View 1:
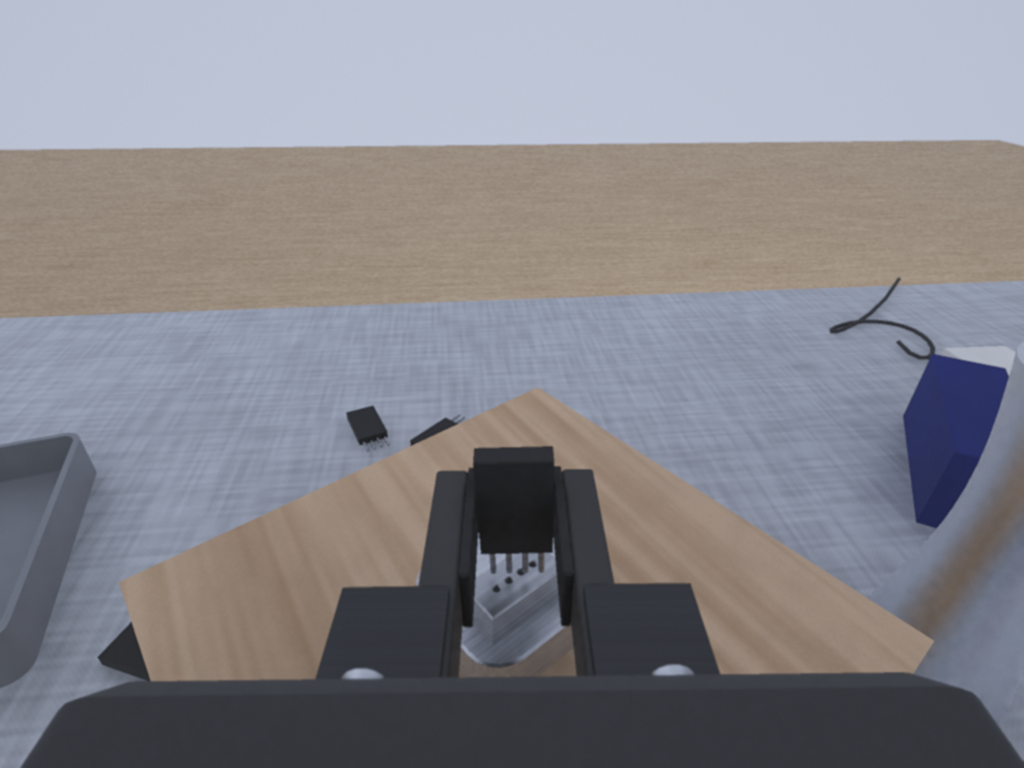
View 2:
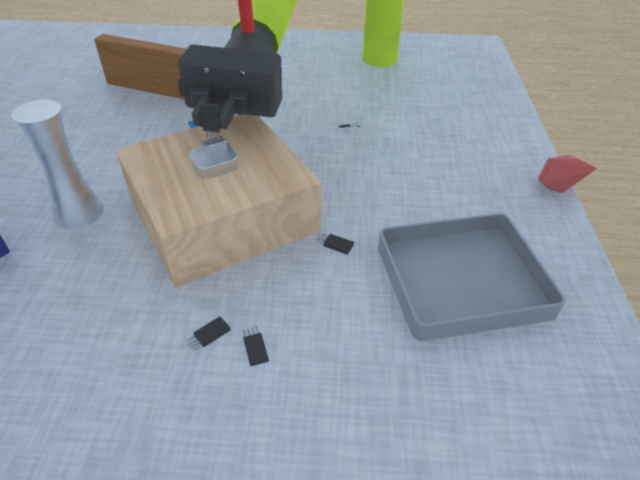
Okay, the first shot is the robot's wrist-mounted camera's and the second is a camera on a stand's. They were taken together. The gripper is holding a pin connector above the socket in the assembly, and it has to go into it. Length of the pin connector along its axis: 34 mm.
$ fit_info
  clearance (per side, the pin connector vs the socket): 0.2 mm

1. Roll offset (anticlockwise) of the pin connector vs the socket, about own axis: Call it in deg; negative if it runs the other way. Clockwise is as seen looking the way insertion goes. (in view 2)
-40
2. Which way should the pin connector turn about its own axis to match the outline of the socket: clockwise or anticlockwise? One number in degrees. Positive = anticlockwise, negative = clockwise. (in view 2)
40
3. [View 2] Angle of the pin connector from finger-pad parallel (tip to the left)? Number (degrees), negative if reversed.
1
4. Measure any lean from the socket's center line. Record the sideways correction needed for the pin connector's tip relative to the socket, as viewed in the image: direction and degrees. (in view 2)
Right, 3°
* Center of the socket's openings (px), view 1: (515, 576)
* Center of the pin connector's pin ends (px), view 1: (517, 571)
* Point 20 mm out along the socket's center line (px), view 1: (516, 511)
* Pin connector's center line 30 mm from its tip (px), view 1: (514, 470)
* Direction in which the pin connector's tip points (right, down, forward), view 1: [0.03, 0.82, 0.57]
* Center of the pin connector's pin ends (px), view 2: (212, 138)
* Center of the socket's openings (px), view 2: (213, 141)
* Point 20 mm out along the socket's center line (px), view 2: (210, 122)
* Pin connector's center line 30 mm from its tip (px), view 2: (209, 109)
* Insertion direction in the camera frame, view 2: [-0.01, 0.72, 0.69]
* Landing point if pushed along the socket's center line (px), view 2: (212, 140)
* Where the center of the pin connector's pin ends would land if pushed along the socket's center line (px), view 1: (517, 578)
